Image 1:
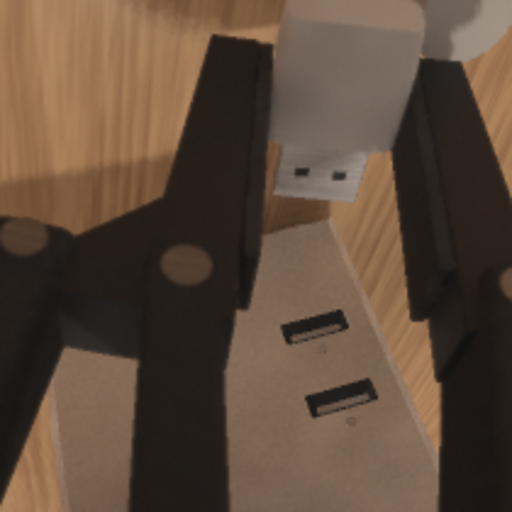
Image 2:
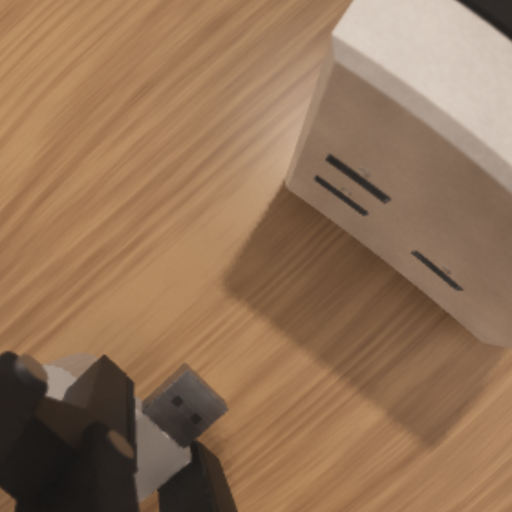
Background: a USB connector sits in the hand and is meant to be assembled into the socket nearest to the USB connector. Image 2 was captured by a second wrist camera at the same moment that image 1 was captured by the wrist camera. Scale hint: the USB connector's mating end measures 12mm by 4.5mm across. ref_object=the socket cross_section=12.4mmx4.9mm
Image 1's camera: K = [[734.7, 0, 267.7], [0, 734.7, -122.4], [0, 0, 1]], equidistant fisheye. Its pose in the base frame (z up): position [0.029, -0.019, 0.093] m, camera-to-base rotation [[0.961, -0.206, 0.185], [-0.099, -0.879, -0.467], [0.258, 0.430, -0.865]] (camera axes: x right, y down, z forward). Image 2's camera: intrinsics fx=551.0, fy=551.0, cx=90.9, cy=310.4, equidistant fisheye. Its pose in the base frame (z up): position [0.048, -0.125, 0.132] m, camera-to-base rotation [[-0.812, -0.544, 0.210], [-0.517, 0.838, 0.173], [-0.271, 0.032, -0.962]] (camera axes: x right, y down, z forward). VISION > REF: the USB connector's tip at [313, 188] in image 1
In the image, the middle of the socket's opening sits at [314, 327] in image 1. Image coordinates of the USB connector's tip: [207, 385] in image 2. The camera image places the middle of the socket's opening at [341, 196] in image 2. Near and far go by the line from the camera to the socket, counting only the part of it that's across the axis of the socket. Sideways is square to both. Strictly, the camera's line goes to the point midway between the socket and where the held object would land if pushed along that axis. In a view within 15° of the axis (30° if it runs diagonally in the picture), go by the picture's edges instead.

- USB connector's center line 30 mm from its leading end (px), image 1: [352, 27]
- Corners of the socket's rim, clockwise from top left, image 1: [279, 325], [341, 308], [349, 328], [286, 345]
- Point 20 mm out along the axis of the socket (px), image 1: [314, 274]
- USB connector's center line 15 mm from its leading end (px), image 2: [151, 435]
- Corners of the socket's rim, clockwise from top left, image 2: [316, 174], [370, 213], [364, 217], [313, 179]
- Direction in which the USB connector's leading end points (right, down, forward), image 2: [0.69, -0.69, -0.22]
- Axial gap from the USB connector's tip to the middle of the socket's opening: 4.44 cm
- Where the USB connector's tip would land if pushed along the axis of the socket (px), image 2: [341, 196]
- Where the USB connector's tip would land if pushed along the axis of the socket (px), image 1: [313, 327]
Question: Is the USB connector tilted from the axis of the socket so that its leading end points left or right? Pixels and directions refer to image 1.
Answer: Left
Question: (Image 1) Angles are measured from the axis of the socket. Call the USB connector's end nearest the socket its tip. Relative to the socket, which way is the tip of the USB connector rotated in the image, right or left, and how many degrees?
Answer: Left, 9.5 degrees
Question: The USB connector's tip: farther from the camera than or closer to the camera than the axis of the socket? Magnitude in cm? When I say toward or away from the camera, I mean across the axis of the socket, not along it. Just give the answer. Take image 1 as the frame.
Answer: 0.00 cm
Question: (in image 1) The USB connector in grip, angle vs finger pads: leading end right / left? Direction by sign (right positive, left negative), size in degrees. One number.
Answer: 0.0
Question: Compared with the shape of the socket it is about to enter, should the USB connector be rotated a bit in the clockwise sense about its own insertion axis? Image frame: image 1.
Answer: No
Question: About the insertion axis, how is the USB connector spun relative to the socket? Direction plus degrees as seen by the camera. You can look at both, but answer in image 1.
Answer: CW 17.5°
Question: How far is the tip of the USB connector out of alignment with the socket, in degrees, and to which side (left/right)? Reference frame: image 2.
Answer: 10.0 degrees, right
